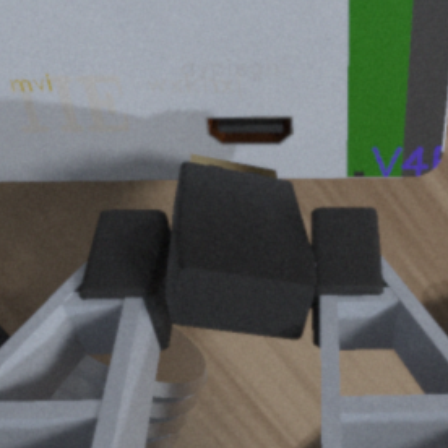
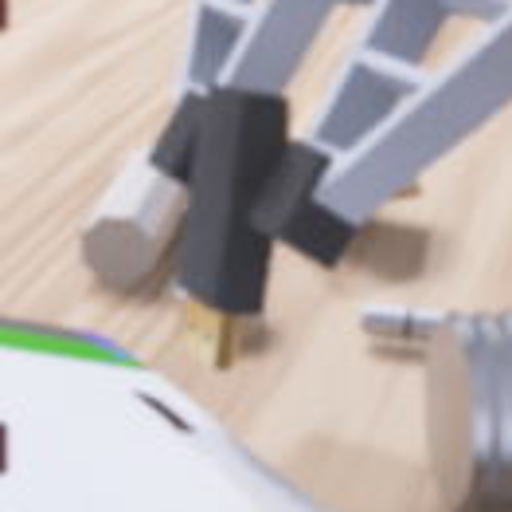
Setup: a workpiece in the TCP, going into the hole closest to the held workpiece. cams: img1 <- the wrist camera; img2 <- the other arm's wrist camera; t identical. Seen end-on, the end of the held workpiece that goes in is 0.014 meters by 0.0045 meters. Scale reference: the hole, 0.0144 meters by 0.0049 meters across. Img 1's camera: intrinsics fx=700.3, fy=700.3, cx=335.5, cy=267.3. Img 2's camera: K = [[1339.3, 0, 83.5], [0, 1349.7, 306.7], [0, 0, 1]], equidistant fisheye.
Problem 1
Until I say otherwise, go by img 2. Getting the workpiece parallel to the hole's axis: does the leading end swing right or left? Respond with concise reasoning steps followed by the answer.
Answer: Leading end at (209, 359)
30 mm back along its center line: (238, 164)
If it were straight, that would be at (280, 175)
The difference has a component of 43.6 px left
At about 6.7 px/mm, that's 43.6 / 6.7 = 6.5 mm
Its tail end leans asin(6.5 / 30) = 13° that way, so its leading end points right
=> left

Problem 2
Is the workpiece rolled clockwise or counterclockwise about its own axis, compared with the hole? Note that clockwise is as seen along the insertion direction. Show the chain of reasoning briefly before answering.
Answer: Across its leading end, its midline runs from (196, 358) to (223, 359)
Matched to the hole, that would run from (197, 359) to (221, 358)
So it's rolled about 16° clockwise
=> clockwise

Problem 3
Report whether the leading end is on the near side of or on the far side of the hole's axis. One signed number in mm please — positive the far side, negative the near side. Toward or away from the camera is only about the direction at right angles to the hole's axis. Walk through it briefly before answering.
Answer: Img 2: leading end at (209, 359), hole at (165, 412)
Img 1: leading end at (231, 174), hole at (250, 130)
Let g be the gap along the axis, d the offset away from img 2's camera, and s the offset to the right in img 2
s ≈ 3.4 mm
In img 2 it looks 10.0 mm out along the axis: 0.96 g + 0.28 d = 10.0
In img 1 it looks -2.0 mm across the axis (right is positive): 0.87 d - 0.49 s = -2.0
Solving: g = 10.5 mm, d = -0.4 mm
=> -0.4
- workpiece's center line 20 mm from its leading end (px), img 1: (236, 225)
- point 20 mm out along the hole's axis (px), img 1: (240, 193)
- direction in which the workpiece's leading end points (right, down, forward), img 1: [-0.16, -0.48, 0.86]
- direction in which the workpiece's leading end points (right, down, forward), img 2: [-0.13, 0.97, 0.21]
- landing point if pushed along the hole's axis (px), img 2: (185, 420)
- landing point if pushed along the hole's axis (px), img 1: (237, 142)

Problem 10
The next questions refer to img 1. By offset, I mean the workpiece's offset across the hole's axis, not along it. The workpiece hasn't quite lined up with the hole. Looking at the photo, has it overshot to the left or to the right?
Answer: It has overshot to the left.

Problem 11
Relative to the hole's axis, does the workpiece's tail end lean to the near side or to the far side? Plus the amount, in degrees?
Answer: near side, 11°
